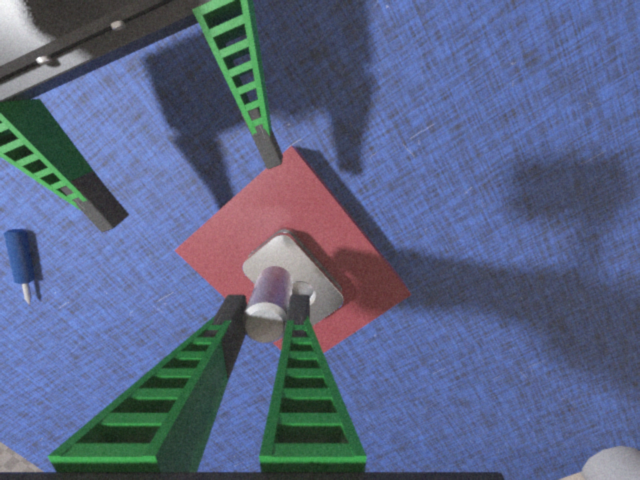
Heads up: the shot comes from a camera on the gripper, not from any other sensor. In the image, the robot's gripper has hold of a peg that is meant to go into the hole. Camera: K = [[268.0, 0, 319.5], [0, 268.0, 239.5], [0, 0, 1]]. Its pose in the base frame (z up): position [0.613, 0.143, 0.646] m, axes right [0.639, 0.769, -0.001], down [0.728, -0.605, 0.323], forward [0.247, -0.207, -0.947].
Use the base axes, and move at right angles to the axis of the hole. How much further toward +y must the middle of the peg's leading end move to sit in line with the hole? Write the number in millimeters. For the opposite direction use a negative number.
-13
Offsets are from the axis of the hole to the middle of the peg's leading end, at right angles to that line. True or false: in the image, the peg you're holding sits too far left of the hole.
True
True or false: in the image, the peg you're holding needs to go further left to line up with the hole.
False
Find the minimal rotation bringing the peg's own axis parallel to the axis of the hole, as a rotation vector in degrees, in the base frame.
[4, 0, 0]
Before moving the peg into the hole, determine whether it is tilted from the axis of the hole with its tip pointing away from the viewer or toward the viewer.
away
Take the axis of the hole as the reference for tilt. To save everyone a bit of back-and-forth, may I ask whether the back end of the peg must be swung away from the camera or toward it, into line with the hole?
Away
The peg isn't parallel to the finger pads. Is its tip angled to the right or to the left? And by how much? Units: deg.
left, 3°
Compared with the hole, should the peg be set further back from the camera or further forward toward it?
Further back
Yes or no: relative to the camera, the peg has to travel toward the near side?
No
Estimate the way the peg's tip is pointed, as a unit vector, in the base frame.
[0.00, -0.07, -1.00]
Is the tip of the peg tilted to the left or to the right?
The tip is tilted to the left.
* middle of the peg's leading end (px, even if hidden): (275,280)
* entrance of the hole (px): (299,294)
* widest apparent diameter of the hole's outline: 26 px
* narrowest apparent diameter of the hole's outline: 23 px
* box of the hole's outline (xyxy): [286, 283, 313, 306]
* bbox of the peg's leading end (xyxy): [261, 268, 289, 293]
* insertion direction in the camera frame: [0.00, -0.32, 0.95]
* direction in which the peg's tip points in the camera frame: [-0.06, -0.28, 0.96]
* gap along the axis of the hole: 40 mm
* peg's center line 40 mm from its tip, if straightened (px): (260,325)
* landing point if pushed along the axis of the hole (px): (284,253)
